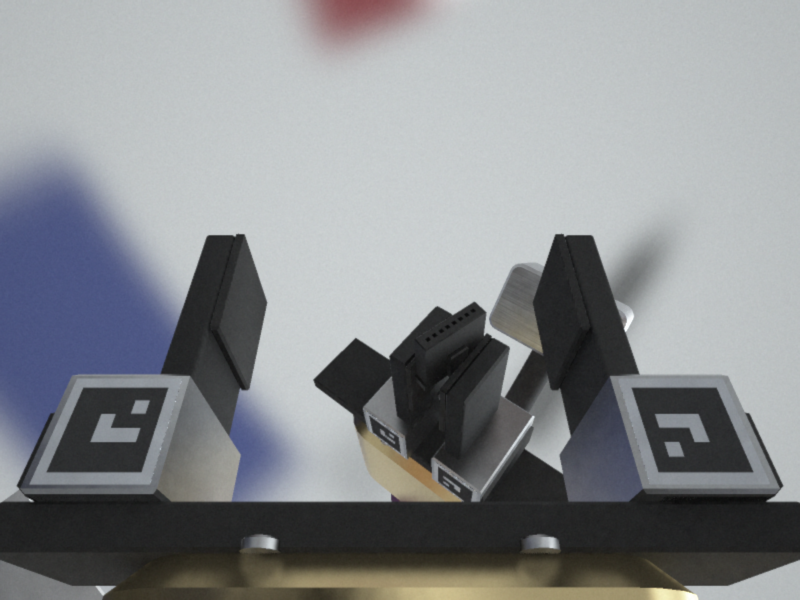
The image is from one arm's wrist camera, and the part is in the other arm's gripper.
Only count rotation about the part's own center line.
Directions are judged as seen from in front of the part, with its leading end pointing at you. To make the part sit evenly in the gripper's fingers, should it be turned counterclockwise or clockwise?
counterclockwise

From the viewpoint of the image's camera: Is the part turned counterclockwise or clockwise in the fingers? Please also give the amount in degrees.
clockwise, 15°
